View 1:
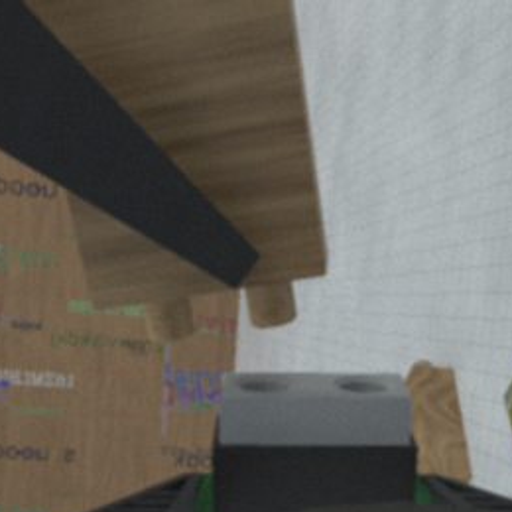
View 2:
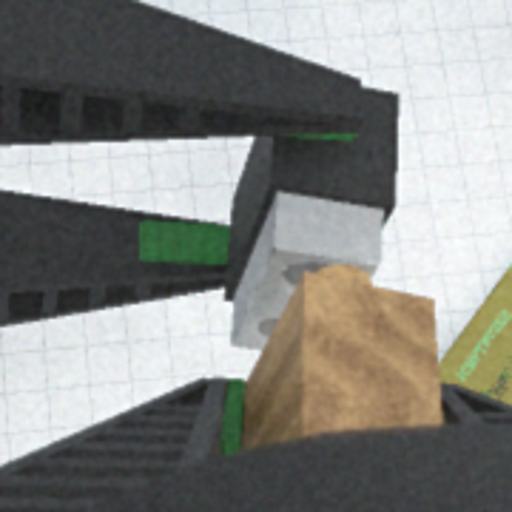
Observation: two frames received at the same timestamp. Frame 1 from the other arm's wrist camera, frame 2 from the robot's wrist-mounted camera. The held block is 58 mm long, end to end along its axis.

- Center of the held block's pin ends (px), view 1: (223, 330)
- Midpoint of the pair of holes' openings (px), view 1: (314, 383)
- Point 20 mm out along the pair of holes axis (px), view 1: (316, 272)
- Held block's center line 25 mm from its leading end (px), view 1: (196, 183)
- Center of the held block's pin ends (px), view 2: (317, 320)
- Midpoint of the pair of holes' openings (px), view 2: (300, 309)
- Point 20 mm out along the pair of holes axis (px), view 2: (293, 430)
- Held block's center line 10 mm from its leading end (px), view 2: (317, 380)
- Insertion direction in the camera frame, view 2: [0.06, -0.92, 0.39]
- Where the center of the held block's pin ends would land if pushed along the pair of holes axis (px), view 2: (321, 257)
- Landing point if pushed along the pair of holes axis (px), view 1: (224, 384)
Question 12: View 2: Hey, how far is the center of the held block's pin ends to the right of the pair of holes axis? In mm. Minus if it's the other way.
3
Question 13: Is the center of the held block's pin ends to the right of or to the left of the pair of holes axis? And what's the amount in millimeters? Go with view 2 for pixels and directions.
3 mm right
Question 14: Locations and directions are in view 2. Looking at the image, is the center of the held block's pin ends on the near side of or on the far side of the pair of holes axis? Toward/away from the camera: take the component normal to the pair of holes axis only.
Near side
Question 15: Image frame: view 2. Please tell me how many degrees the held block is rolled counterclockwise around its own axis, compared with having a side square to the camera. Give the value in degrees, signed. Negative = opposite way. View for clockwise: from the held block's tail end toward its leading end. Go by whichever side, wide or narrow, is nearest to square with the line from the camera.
-19
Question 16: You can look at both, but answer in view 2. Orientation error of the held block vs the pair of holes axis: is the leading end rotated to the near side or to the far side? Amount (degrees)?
9° to the far side
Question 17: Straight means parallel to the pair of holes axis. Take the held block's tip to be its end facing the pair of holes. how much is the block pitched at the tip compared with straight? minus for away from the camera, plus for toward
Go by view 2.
-9°
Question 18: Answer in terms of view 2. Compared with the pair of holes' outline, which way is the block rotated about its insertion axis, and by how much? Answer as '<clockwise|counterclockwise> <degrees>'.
clockwise 4
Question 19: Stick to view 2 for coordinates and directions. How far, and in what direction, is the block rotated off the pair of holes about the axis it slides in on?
4 degrees clockwise
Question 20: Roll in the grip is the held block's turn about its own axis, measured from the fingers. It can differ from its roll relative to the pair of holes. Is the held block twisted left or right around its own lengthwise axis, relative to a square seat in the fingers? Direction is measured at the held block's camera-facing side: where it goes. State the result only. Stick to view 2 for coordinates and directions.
Right
